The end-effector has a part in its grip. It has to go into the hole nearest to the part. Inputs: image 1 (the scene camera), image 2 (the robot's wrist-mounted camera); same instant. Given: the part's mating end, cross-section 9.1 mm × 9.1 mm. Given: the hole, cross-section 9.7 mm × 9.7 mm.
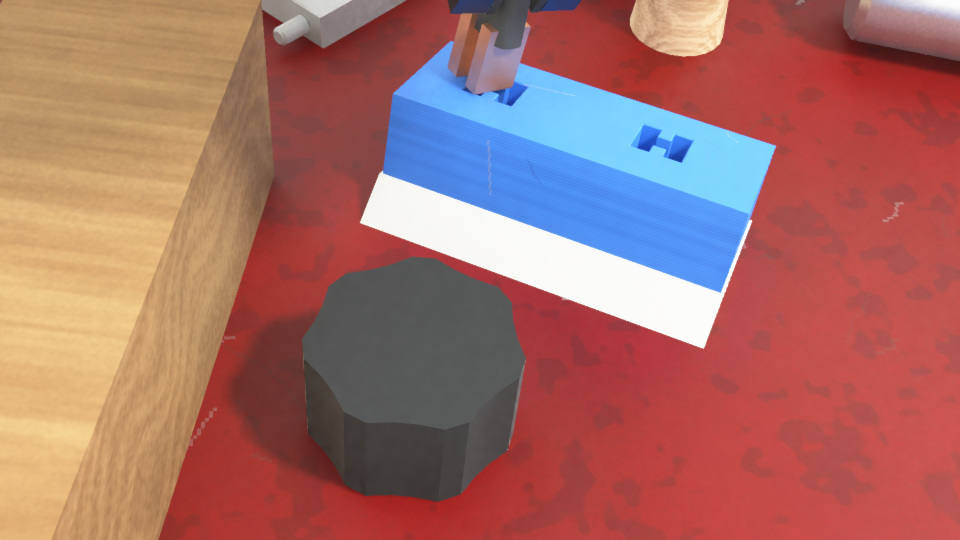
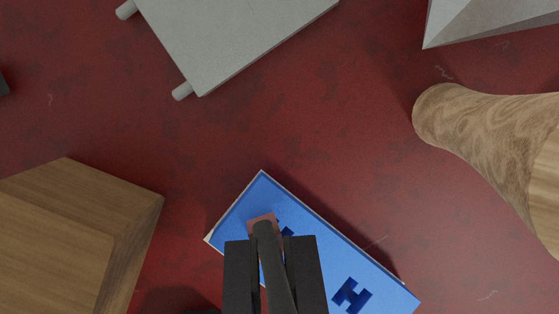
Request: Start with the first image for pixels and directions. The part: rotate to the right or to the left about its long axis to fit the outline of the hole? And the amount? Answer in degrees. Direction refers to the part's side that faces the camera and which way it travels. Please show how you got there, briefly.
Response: Across its tip, its midline runs from (461, 81) to (497, 75)
Matched to the hole, that would run from (470, 88) to (487, 69)
So it's rolled about 32° to the left
Answer: right, 32°

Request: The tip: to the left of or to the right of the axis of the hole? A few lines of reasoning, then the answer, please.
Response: Tip at (479, 78), hole at (496, 87)
Gap along the axis ≈ 0.7 mm
Pushed straight in, it lands at (478, 81)
Its miss has a component of 18.1 px to the left
Scale that way ≈ 5.29 px/mm
Offset = 18.1 / 5.29 = 3.4 mm
Answer: left

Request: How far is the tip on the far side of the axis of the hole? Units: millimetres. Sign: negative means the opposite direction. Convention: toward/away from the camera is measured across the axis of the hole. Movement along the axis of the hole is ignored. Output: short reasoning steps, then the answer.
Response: The first image: tip at (479, 78), hole at (496, 87)
The second image: tip at (264, 228), hole at (273, 235)
Let g be the gap along the axis, d the offset away from the first image's camera, and s the offset to the right in the first image
s ≈ -3.4 mm
In the first image it looks 1.1 mm out along the axis: 0.89 g + 0.45 d = 1.1
In the second image it looks -2.5 mm out along the axis: 0.23 g - 0.83 d + 0.51 s = -2.5
Solving: g = 0.7 mm, d = 1.1 mm
Answer: +1.1

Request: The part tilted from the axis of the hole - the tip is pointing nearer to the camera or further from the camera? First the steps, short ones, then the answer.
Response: Tip at (479, 78)
10 mm back along its center line: (492, 32)
If it were straight, that would be at (487, 30)
The difference has a component of 1.7 px nearer to the camera
At about 2.3 px/mm, that's 1.7 / 2.3 = 0.7 mm
Its back end leans asin(0.7 / 10) = 4° that way, so its tip points further from the camera
Answer: further

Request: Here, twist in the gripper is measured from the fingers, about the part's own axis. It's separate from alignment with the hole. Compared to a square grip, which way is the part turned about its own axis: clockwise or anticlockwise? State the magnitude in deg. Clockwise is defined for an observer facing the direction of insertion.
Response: anticlockwise, 15°
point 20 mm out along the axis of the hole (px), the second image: (275, 252)
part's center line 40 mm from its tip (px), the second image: (277, 285)
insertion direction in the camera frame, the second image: [-0.05, -0.05, 1.00]
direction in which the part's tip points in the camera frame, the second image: [-0.10, -0.15, 0.98]
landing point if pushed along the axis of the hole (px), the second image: (264, 228)

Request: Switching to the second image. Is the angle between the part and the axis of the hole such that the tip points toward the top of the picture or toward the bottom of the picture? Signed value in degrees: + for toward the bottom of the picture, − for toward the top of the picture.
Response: -6
